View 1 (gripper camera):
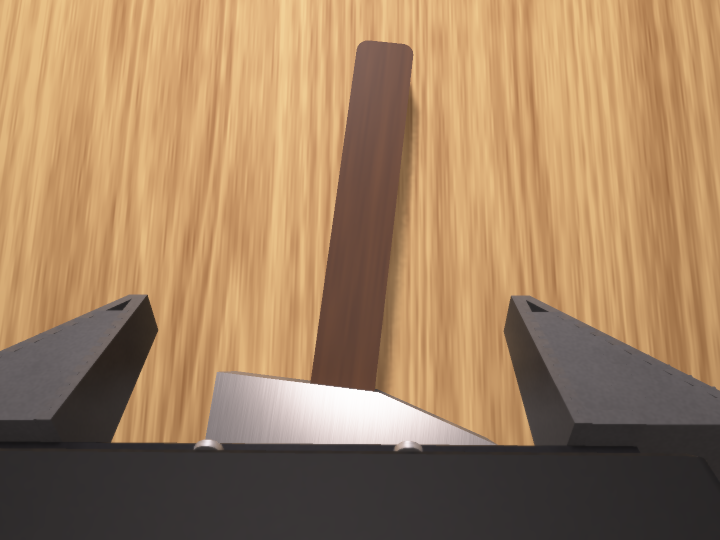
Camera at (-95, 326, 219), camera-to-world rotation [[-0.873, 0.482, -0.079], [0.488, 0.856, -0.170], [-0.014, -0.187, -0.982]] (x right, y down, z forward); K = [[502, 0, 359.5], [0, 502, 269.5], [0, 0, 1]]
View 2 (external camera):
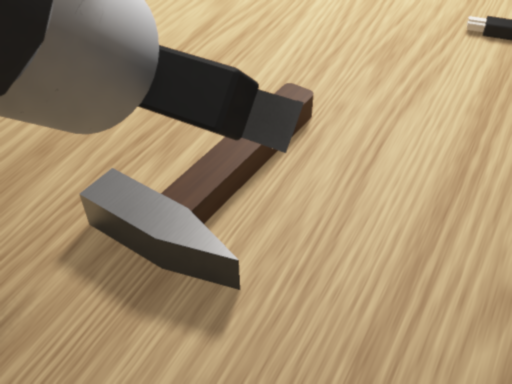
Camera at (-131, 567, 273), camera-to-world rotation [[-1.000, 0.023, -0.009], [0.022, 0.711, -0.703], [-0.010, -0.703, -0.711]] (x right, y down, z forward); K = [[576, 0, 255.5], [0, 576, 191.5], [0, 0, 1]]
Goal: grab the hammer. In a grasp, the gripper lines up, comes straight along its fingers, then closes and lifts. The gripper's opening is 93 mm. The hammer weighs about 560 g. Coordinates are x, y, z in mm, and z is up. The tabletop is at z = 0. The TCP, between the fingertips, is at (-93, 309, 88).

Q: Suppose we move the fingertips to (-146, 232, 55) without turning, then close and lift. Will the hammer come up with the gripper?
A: No

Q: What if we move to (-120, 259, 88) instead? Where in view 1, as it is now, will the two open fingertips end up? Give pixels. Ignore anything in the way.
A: (164, 113) and (491, 112)

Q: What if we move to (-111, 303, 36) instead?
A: (248, 289) and (500, 290)

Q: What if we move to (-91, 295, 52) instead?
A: (173, 287) and (449, 288)
